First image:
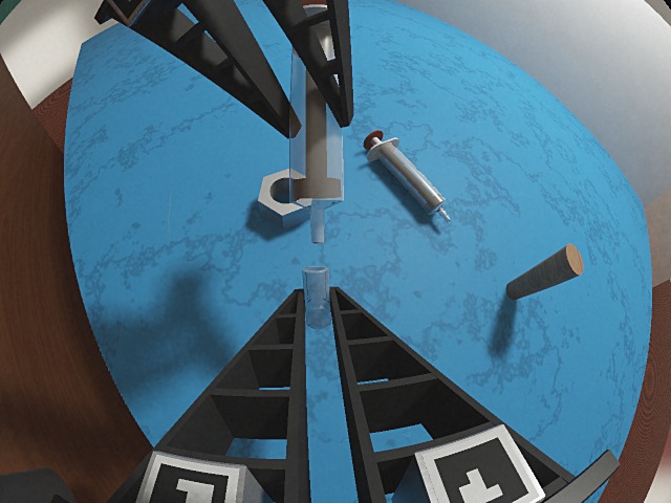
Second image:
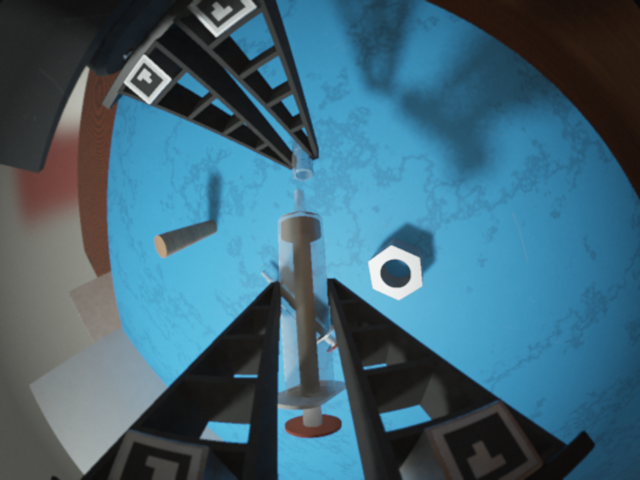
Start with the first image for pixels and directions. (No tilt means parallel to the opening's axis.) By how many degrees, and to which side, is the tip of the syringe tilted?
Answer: 2° to the left
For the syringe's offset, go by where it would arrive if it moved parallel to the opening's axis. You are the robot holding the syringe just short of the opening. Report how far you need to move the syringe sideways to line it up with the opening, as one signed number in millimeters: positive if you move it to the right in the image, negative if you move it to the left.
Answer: -1.5 mm
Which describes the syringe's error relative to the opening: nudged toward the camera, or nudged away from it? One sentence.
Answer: It's nudged toward the camera.
